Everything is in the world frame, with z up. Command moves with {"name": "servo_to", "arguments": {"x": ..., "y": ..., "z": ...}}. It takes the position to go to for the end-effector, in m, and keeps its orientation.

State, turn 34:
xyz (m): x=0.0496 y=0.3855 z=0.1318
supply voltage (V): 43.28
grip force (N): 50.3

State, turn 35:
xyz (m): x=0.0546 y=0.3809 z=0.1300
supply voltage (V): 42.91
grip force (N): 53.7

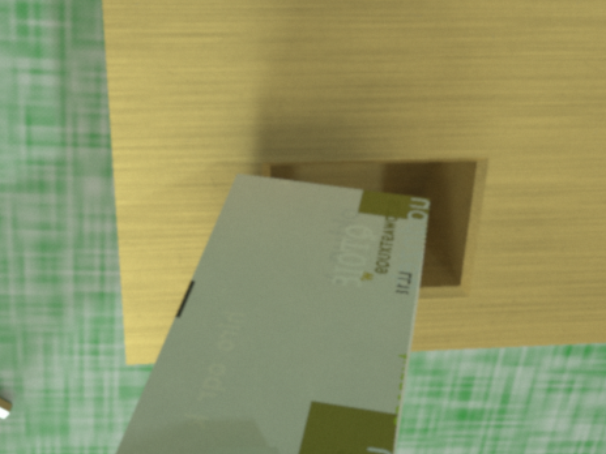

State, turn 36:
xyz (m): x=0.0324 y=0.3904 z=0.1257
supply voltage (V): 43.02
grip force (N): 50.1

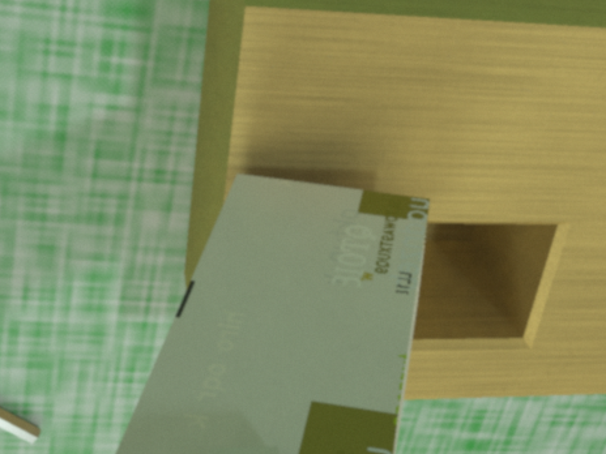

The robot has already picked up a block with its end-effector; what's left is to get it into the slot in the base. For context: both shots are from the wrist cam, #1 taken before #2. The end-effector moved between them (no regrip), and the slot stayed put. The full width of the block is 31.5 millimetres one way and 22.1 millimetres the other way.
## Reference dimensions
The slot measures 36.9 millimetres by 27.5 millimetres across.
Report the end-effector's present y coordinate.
0.3904
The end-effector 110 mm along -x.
{"name": "servo_to", "arguments": {"x": -0.0776, "y": 0.3904, "z": 0.1257}}
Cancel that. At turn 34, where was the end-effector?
x=0.0496 y=0.3855 z=0.1318
